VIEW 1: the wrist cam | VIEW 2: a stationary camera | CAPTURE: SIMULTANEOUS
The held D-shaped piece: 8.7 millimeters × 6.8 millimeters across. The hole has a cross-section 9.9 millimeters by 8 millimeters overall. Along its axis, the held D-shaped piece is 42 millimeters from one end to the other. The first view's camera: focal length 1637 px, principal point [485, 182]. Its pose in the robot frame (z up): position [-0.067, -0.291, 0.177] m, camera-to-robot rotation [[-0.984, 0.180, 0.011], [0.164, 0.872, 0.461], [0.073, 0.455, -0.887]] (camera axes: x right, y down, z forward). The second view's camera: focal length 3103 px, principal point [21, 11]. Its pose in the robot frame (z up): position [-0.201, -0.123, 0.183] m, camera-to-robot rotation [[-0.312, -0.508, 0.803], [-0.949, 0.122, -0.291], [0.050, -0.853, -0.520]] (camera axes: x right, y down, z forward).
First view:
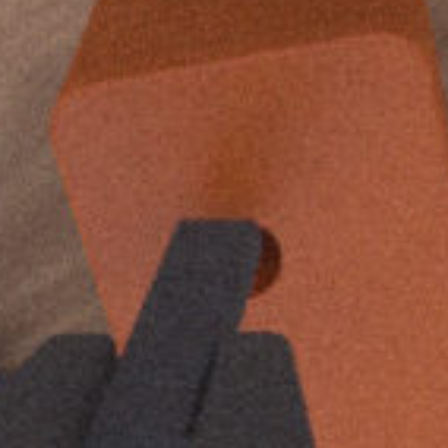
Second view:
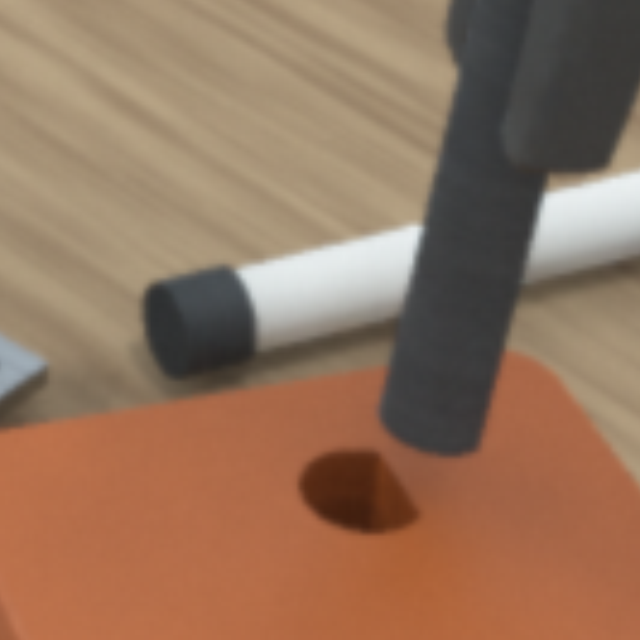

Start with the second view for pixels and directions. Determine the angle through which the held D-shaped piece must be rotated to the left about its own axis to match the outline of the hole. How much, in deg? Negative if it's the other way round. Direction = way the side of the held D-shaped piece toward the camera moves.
-9

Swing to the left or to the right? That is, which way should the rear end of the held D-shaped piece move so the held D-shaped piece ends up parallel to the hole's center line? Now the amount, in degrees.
5° left

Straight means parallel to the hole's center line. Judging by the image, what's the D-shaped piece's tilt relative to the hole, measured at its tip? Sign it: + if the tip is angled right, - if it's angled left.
-5°

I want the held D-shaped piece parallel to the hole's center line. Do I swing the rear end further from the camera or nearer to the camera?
nearer

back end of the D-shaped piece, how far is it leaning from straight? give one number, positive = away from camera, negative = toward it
+5°

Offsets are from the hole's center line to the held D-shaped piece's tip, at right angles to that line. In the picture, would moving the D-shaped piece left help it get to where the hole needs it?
Yes

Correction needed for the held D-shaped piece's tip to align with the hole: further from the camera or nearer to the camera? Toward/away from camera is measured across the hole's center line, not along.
nearer

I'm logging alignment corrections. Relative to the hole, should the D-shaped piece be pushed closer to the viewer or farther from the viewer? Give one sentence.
It should be pushed closer to the viewer.
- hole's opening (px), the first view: [233, 259]
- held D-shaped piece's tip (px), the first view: [217, 242]
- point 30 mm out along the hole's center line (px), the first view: [211, 434]
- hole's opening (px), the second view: [363, 490]
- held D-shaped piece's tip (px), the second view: [433, 424]
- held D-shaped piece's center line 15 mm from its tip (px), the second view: [475, 255]
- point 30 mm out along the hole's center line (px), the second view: [409, 163]
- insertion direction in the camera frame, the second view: [-0.05, 0.85, 0.52]
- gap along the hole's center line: 5.4 mm
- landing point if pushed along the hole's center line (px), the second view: [425, 479]
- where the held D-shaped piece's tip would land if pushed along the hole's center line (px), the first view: [221, 216]

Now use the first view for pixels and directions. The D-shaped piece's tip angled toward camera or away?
away

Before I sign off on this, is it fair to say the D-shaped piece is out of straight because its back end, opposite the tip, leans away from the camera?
No
